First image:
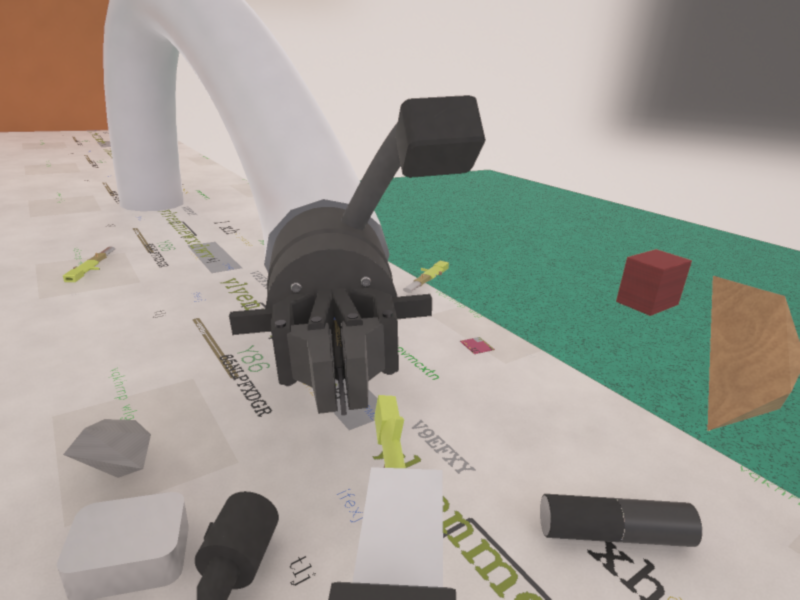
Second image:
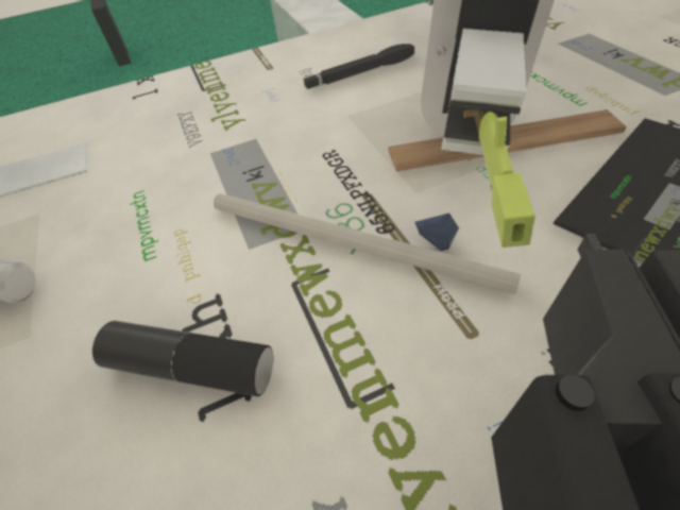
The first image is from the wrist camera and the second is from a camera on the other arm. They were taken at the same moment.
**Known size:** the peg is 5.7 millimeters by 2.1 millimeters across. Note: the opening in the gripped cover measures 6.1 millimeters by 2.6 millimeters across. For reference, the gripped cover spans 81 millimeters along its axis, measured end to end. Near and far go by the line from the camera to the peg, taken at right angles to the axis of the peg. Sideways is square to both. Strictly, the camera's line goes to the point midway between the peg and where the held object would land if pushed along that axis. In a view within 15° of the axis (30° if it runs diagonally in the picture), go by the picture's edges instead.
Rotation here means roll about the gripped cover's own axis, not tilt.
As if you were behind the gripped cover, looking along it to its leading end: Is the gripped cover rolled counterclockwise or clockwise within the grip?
Clockwise
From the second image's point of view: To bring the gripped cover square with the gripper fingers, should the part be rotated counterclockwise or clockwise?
Clockwise
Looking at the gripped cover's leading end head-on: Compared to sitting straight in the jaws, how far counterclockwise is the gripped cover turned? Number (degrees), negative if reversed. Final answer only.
11
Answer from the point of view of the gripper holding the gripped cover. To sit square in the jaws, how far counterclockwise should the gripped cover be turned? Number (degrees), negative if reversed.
11
